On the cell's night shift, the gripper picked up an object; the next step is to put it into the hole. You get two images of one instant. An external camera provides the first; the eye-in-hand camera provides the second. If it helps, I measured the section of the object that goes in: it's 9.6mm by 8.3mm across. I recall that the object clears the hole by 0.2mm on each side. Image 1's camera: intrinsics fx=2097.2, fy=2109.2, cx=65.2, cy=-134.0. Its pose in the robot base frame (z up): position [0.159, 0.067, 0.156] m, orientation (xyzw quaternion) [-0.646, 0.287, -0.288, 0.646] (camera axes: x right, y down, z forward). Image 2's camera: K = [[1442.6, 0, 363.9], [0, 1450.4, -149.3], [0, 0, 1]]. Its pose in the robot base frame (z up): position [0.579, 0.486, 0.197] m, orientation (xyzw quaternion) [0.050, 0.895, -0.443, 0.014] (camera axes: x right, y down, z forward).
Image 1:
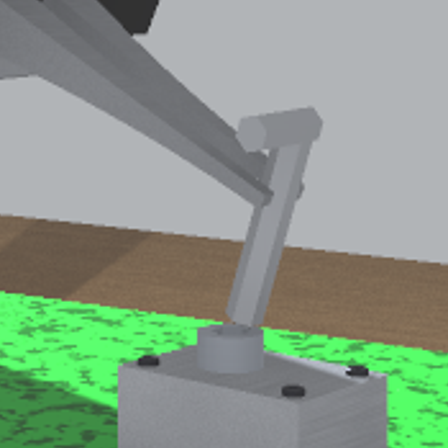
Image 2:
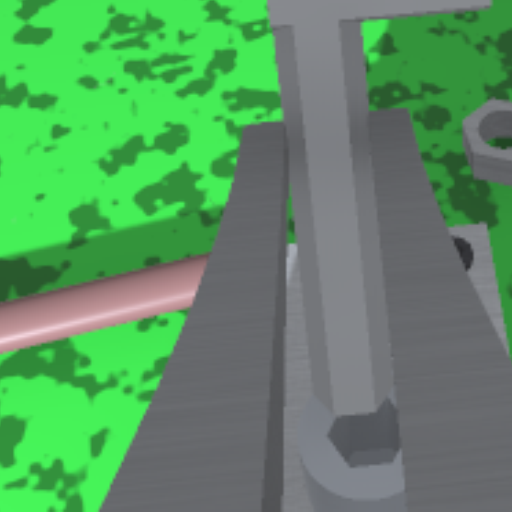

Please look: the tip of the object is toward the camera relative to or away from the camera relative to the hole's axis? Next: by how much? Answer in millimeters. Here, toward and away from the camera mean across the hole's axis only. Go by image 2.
away, 3.1 mm

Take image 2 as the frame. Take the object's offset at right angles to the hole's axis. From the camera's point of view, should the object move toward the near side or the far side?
Toward the near side.

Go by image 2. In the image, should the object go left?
No

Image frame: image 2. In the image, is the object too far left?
Yes

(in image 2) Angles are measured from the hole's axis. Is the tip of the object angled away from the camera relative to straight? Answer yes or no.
no

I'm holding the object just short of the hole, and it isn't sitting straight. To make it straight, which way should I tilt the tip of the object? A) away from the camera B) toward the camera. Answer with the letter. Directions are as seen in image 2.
A

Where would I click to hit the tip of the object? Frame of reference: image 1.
(243, 320)

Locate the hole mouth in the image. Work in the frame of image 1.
(230, 330)

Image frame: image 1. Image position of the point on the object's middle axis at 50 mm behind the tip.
(293, 137)

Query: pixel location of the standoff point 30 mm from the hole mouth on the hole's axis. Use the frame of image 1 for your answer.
(230, 211)

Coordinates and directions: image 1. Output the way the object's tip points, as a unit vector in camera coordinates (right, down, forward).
[-0.23, 0.95, 0.22]

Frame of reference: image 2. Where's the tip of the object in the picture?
(353, 394)

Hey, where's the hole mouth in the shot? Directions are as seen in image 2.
(368, 430)

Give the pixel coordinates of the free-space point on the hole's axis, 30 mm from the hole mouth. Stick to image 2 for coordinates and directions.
(349, 274)

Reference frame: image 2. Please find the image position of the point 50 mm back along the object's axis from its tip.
(315, 10)

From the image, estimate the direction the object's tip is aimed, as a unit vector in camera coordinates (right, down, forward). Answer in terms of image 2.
[0.08, 0.94, 0.32]

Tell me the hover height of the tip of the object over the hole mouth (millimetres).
3.0 mm

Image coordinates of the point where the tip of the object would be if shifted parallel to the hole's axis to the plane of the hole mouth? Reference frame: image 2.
(355, 408)

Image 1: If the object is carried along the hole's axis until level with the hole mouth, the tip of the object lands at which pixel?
(243, 331)
